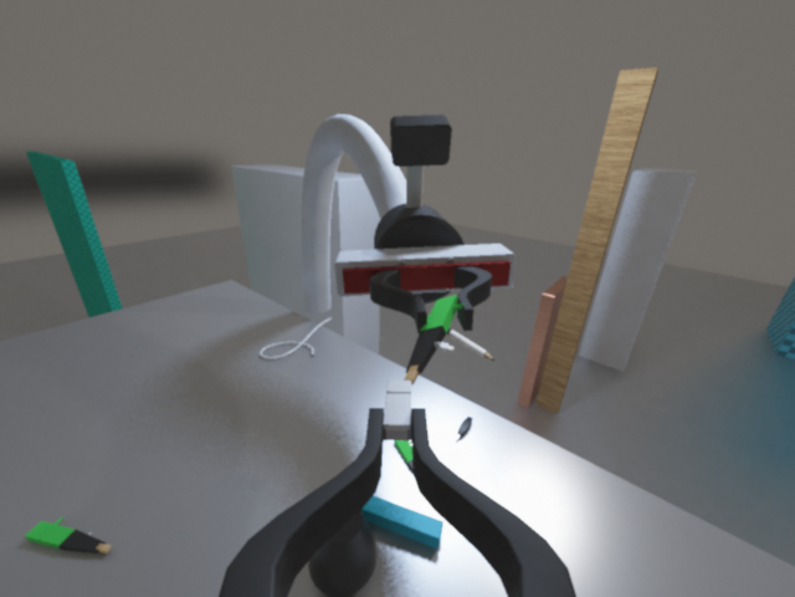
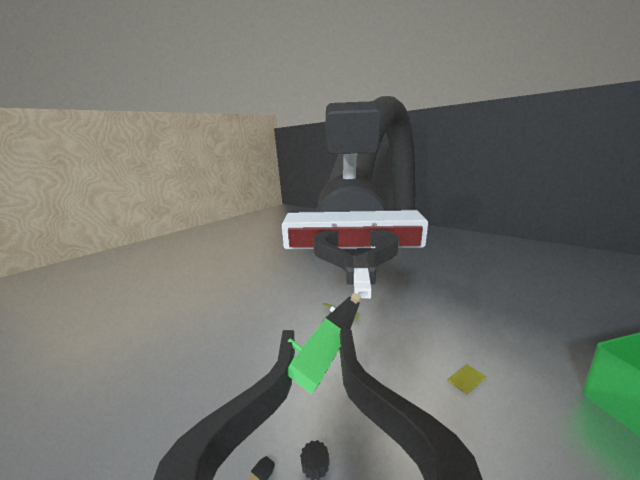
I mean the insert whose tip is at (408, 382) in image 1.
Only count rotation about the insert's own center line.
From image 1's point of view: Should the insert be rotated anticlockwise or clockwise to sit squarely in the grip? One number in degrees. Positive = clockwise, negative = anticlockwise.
27
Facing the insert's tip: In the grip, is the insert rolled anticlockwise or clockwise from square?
anticlockwise
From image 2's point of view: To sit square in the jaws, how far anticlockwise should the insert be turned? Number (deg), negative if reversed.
27
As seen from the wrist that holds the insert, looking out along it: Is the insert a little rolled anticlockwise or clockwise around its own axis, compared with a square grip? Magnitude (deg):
clockwise, 27 deg
